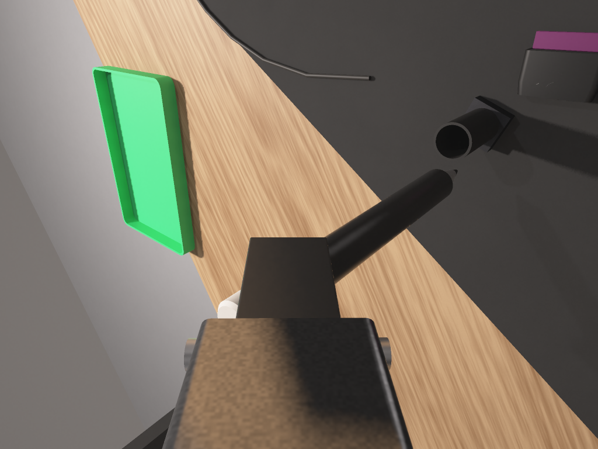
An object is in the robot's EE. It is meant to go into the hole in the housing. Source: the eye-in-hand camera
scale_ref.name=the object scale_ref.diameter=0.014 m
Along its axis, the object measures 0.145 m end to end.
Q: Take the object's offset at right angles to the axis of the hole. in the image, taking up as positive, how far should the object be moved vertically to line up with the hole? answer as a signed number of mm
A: +14 mm
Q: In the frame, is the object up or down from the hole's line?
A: It's down from the line in the frame.
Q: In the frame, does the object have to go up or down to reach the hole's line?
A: It has to go up in the frame.
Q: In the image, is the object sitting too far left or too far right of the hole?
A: Right
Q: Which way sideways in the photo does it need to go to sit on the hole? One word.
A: left
